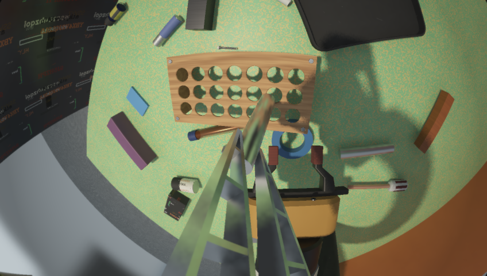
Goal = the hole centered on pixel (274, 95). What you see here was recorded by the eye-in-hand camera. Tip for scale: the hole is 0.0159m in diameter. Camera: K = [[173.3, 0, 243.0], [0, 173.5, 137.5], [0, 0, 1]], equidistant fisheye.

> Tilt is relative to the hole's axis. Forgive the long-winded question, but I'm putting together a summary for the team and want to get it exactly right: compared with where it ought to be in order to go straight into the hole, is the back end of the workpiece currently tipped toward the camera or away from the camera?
Away
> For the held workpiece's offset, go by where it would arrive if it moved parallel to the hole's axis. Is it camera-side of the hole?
No.
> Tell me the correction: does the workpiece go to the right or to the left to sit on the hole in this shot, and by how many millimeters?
To the right, 5 millimeters
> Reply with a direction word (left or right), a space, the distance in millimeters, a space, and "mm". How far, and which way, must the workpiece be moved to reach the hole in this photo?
right 5 mm
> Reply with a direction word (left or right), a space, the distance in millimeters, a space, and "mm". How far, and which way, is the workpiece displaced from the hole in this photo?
left 5 mm
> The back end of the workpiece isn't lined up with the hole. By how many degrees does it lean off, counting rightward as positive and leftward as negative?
-2°
